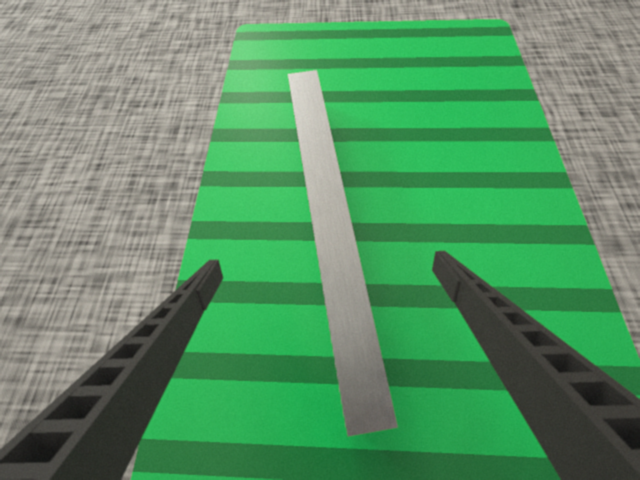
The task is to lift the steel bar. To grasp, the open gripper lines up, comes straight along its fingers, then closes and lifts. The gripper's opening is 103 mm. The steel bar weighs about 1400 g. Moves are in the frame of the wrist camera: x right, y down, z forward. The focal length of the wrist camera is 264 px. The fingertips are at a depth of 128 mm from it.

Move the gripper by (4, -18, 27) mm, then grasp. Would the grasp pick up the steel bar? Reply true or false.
false

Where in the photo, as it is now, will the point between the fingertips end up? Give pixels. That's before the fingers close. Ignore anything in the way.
(332, 230)

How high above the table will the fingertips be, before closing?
33 mm
